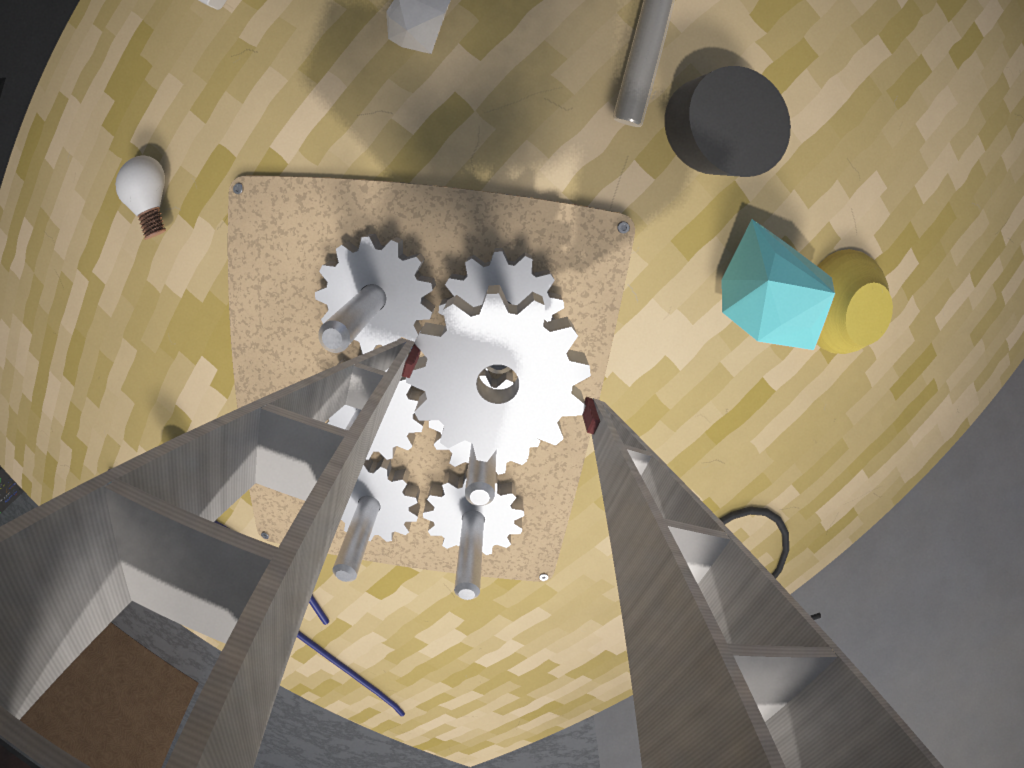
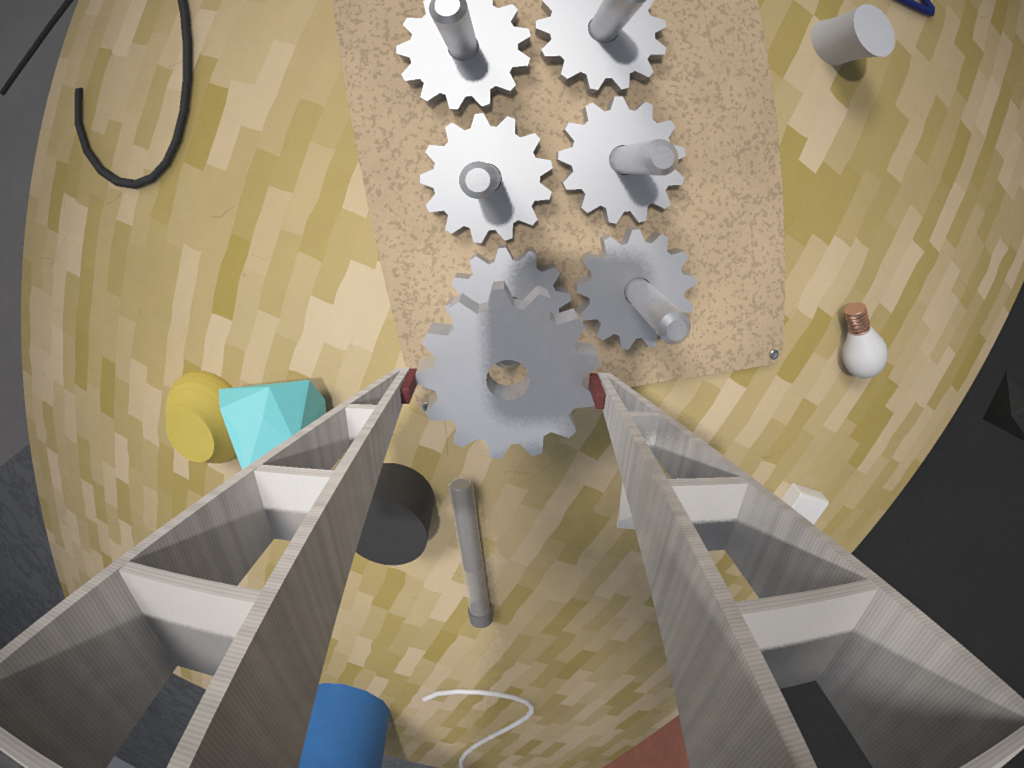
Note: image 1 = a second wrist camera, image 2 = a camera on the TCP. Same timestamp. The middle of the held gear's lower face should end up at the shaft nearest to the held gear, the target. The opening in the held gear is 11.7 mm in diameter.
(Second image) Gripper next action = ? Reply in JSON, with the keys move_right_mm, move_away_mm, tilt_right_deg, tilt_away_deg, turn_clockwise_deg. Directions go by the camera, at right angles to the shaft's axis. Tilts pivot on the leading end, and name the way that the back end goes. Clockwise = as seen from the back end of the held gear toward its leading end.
{"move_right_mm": 0.1, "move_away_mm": -0.2, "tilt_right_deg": 0, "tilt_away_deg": 0, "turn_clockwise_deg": 0}
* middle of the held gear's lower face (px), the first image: [498, 370]
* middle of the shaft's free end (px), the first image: [498, 359]
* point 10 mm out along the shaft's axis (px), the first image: [498, 372]
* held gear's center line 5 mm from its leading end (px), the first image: [498, 377]
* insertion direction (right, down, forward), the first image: [-0.01, -0.41, 0.91]
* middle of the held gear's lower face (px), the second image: [508, 366]
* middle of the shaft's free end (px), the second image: [508, 354]
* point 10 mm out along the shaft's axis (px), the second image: [508, 367]
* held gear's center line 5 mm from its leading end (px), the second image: [508, 373]
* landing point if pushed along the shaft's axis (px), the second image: [508, 355]
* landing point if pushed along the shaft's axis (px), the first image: [499, 359]
